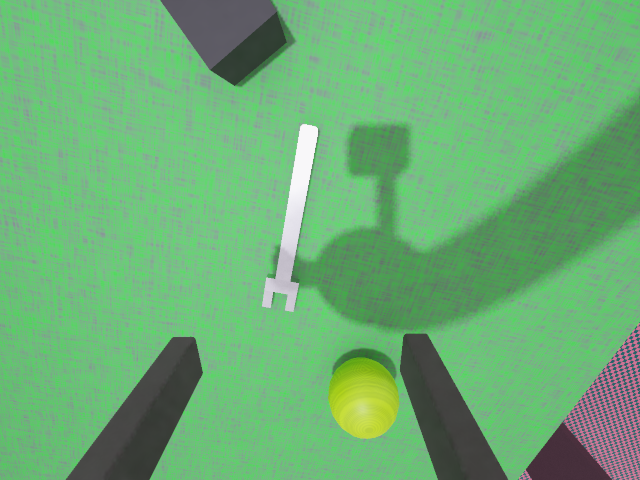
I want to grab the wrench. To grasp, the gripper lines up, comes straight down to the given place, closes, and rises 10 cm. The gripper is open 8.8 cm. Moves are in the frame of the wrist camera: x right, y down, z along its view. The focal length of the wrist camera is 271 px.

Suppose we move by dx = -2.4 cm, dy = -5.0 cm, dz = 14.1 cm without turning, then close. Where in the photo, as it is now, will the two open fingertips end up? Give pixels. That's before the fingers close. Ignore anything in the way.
(240, 240) and (332, 239)

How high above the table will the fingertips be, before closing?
0.5 cm

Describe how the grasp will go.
It's held firmly, and lifts cleanly.

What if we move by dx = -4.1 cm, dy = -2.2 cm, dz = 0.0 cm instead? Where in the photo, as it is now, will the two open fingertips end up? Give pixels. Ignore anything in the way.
(105, 305) and (306, 302)

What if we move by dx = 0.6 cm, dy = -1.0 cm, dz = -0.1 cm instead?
(212, 334) and (416, 331)

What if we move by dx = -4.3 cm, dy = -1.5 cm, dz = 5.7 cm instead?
(172, 295) and (308, 293)

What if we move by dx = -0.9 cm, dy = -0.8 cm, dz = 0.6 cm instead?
(185, 332) and (377, 329)
